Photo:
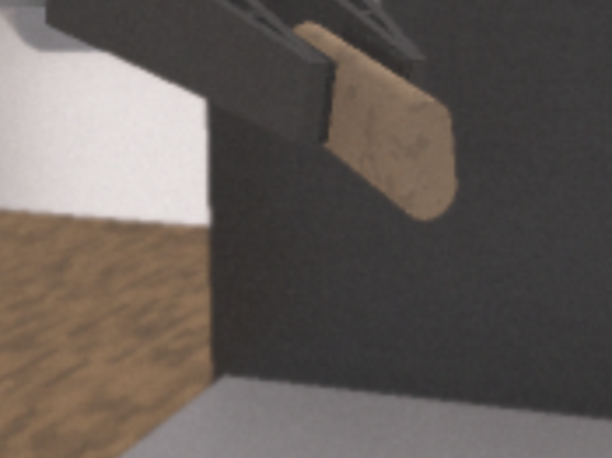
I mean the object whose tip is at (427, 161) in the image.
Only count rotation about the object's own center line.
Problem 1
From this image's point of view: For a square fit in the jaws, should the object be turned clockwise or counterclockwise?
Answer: Clockwise
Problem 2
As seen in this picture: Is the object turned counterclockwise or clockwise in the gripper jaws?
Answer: Counterclockwise
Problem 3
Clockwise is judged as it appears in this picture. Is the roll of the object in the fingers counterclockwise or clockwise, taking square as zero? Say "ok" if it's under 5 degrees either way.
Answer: Counterclockwise
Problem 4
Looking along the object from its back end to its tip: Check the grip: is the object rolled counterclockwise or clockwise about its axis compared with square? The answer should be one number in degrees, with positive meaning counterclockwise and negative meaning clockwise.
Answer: -15
